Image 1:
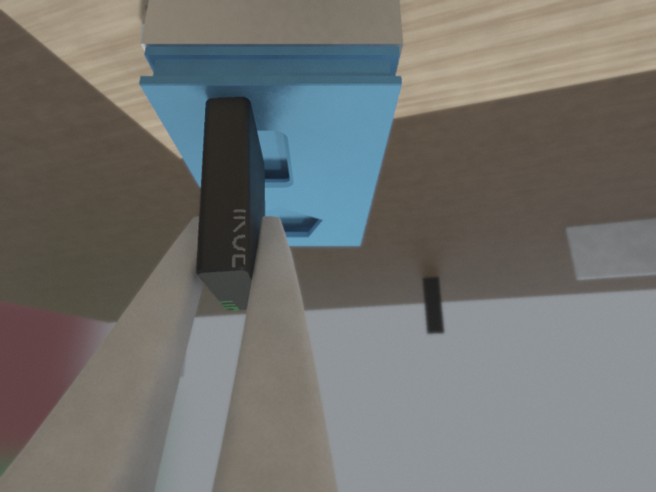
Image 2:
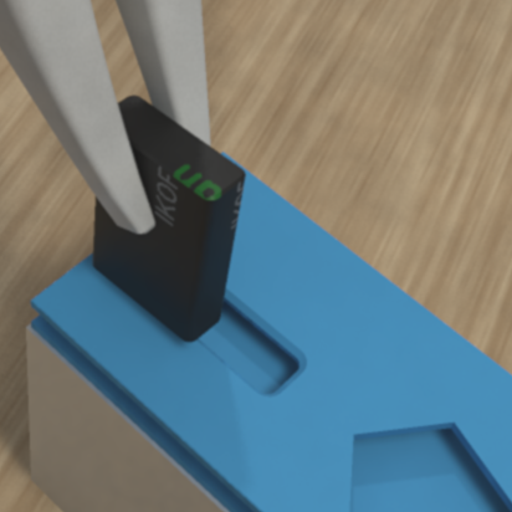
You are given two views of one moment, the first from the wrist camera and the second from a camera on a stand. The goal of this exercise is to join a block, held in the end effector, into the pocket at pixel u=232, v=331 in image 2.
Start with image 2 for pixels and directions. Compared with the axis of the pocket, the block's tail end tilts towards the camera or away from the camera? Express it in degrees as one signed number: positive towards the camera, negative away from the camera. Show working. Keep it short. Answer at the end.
If it were straight, the block would be seen about 33° from end-on
It's seen about 39° from end-on
Its tail end leans 39 - 33 = 6° away from the camera, so its leading end points towards the camera
Final answer: -6

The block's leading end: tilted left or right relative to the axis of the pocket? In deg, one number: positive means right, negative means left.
1

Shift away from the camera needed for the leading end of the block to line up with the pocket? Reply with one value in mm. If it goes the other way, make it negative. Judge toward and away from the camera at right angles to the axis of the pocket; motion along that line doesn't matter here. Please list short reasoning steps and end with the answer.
Image 2: leading end at [155, 291], pocket at [232, 331]
Image 1: leading end at [238, 135], pocket at [267, 162]
Let g be the gap along the axis, d the offset away from image 2's camera, and s the offset to the right in image 2
s ≈ -27.2 mm
In image 2 it looks 6.8 mm out along the axis: 0.53 g + 0.85 d + 0.06 s = 6.8
In image 1 it looks -10.0 mm out along the axis: 0.86 g - 0.35 d + 0.37 s = -10.0
Solving: g = 3.3 mm, d = 7.9 mm
Final answer: -7.9

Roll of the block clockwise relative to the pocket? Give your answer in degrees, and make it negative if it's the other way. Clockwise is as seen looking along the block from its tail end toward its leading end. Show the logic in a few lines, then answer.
Across its leading end, its midline runs from [107, 253] to [205, 331]
Matched to the pocket, that would run from [107, 253] to [205, 331]
So it's rolled about 0°
Final answer: 0
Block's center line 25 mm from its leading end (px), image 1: [237, 187]
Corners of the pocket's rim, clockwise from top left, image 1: [239, 133], [282, 133], [290, 185], [256, 185]
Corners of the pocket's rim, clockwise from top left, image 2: [160, 302], [197, 271], [305, 361], [268, 395]
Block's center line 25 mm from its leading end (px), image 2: [160, 241]
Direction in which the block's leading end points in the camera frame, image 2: [-0.05, 0.67, 0.74]
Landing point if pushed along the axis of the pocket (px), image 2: [154, 296]
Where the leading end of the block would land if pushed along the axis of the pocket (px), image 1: [238, 129]
